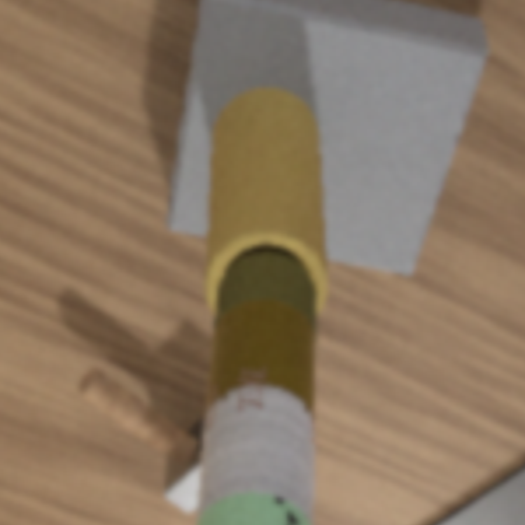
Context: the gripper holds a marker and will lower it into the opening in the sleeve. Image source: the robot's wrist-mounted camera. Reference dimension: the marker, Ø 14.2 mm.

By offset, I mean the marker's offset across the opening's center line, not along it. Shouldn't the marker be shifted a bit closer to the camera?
No

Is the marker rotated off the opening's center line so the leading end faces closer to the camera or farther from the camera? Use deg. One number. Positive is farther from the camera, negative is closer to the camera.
0

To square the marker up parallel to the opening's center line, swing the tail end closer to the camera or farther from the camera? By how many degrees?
0°

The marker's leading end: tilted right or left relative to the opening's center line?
Right

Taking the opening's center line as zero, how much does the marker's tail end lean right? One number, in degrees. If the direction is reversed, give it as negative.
-2

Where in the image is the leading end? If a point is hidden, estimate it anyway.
x=266, y=294

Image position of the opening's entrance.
x=266, y=289

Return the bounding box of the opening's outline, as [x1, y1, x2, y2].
[221, 247, 311, 328]

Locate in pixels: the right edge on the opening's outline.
x=311, y=288

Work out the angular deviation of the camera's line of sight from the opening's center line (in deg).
33°

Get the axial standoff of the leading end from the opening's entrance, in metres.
0.023 m

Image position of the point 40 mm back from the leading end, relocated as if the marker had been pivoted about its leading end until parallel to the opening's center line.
x=267, y=485

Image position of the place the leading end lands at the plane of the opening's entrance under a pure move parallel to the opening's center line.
x=266, y=204
